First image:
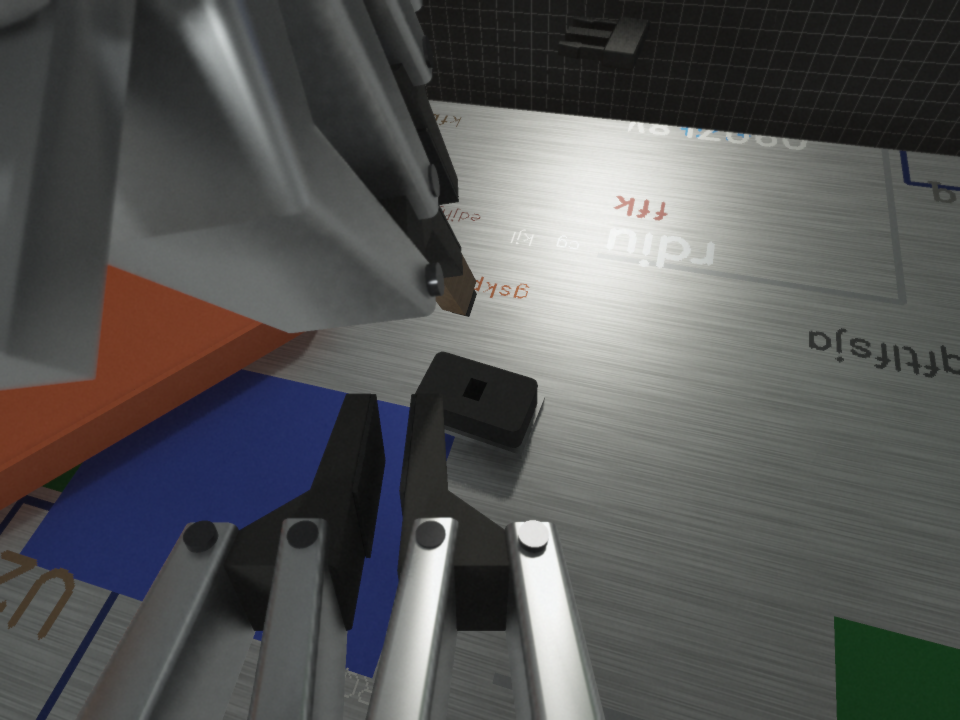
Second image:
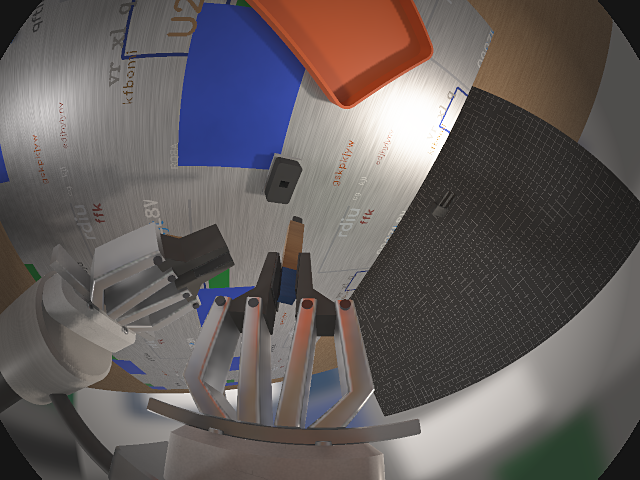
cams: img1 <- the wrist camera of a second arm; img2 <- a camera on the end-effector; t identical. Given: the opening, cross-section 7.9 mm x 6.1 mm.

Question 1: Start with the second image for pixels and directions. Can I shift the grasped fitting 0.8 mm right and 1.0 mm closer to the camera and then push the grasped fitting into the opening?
No. Swing the grasped fitting's back end 17° right and 13° farther from the camera, pivoting on its leading end. Then make that move, and push it straight in.

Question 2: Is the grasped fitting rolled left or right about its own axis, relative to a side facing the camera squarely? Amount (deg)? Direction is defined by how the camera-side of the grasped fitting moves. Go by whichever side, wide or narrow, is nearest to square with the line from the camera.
Unclear from this view: probably between 4° right and 39° right. A closer look or another angle would help.

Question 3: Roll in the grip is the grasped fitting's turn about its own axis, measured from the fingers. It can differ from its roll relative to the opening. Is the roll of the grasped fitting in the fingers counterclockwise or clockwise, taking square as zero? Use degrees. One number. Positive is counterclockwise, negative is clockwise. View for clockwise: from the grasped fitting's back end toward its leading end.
-21

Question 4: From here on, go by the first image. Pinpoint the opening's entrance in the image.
[474, 389]

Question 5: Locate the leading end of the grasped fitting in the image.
[466, 307]

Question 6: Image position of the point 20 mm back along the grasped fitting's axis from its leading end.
[449, 280]

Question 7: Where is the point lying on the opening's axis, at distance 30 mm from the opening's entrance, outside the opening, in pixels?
[467, 337]

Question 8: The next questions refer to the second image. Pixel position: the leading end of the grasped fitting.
[297, 218]

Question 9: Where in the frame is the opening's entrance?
[284, 184]

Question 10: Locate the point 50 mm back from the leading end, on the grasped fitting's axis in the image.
[289, 270]

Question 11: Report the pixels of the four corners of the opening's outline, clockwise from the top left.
[280, 180], [289, 182], [287, 188], [278, 186]

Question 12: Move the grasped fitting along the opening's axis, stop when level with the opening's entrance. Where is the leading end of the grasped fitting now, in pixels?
[283, 185]

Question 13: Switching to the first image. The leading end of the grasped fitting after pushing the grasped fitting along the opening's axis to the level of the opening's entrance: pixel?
[478, 390]
